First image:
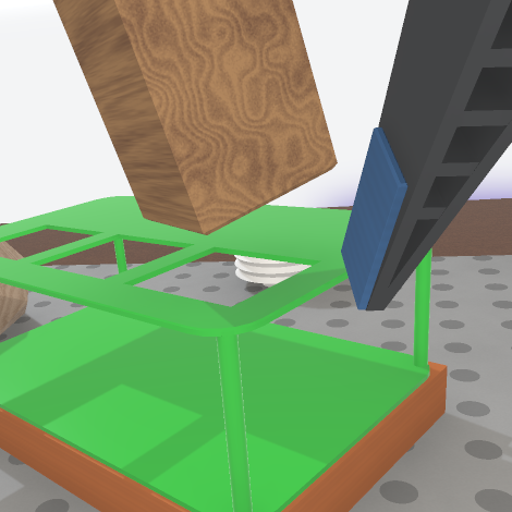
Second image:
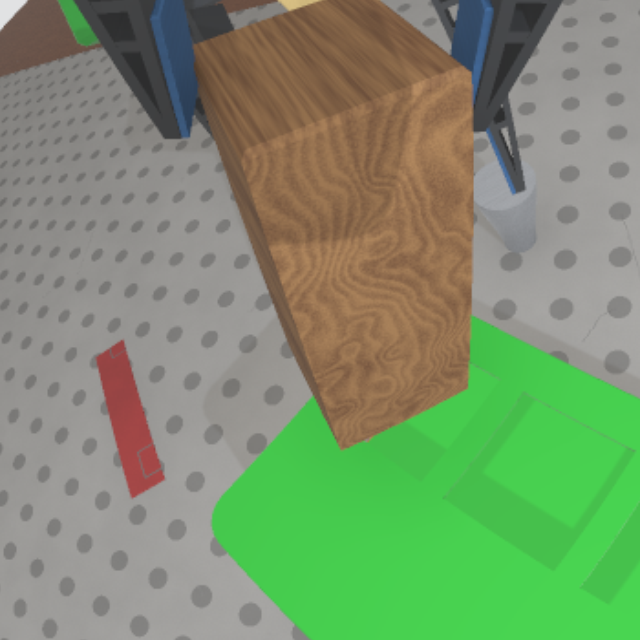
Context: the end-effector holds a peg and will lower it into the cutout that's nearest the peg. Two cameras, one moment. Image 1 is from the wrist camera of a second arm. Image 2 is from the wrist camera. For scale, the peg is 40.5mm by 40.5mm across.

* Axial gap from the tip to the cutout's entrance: 22 mm
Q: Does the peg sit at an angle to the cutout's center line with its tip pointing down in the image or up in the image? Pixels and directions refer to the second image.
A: Down
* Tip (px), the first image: x=234, y=196
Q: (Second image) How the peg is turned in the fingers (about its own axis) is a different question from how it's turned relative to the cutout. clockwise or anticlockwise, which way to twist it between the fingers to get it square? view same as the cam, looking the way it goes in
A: clockwise
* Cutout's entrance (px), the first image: x=221, y=272
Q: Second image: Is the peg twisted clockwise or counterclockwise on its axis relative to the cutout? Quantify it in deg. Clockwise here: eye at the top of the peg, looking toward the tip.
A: Clockwise, 21 degrees
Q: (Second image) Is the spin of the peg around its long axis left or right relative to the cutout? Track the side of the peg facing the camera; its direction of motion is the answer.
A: Left
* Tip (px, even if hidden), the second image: x=375, y=370
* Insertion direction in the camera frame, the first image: [0.12, 0.93, 0.35]
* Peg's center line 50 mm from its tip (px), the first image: x=167, y=7
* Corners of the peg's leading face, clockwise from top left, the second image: x=294, y=349, x=402, y=300, x=462, y=389, x=343, y=447
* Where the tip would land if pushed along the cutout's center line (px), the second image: x=398, y=396
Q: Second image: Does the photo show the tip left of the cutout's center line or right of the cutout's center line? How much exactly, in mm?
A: Left, 5 mm
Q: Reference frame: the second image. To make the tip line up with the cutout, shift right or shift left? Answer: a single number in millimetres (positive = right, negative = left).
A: +5
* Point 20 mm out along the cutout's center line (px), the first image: x=215, y=204
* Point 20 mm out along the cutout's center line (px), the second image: x=394, y=375
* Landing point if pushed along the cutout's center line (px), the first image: x=240, y=272
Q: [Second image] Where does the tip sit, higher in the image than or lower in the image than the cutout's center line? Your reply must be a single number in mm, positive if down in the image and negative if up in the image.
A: -2
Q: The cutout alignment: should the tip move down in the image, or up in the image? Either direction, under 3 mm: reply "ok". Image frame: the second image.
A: ok
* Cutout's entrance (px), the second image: x=413, y=399
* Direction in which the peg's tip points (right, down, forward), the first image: [0.37, 0.85, 0.37]
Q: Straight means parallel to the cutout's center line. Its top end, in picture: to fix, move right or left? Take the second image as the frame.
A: left
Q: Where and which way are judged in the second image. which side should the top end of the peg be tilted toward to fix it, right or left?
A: left
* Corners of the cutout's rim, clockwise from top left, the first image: x=122, y=283, x=214, y=246, x=321, y=261, x=231, y=306
